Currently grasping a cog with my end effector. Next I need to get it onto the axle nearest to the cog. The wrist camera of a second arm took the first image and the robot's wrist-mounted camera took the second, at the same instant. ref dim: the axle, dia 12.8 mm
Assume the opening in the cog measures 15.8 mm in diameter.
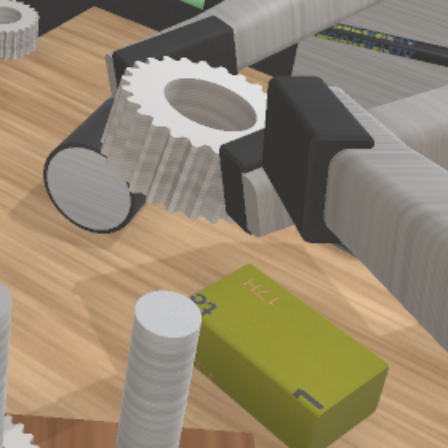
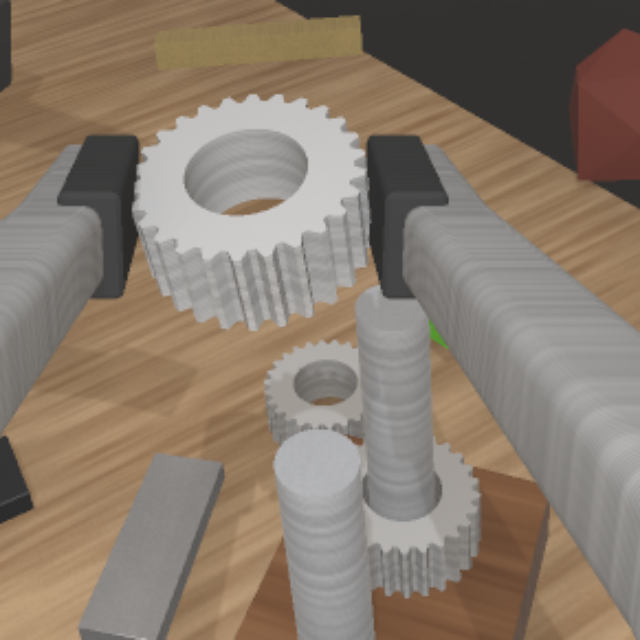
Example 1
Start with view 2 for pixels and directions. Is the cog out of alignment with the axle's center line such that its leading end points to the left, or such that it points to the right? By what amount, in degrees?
Right, 3°

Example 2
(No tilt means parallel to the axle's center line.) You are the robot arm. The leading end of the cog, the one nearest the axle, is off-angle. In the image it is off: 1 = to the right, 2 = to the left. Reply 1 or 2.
1

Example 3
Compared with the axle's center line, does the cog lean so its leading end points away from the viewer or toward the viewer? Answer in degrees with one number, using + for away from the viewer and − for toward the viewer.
10

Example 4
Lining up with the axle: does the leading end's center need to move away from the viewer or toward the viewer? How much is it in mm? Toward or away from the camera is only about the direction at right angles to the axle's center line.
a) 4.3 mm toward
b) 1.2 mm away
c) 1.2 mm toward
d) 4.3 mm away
a

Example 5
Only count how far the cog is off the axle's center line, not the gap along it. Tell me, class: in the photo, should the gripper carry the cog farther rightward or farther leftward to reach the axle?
It should carry it farther rightward.

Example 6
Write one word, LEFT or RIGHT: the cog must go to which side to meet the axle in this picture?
RIGHT
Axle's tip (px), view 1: (168, 313)
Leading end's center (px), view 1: (186, 167)
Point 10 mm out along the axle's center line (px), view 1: (174, 273)
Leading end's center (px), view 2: (260, 239)
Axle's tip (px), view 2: (316, 461)
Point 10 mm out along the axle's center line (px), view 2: (311, 413)
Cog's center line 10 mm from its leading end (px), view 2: (249, 186)
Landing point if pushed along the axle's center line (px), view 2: (286, 443)
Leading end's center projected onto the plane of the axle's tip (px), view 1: (159, 333)
